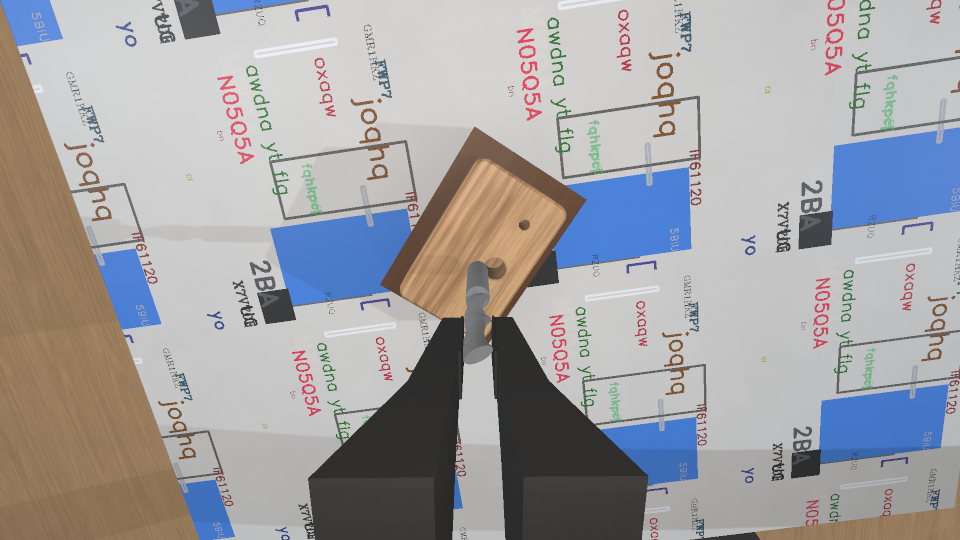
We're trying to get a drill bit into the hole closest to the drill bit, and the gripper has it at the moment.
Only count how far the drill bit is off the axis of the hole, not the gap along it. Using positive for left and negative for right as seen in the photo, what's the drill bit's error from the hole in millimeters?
+7.8 mm
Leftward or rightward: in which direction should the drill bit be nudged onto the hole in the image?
Rightward
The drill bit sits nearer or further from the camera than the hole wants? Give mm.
Nearer, 2.4 mm.
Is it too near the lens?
Yes
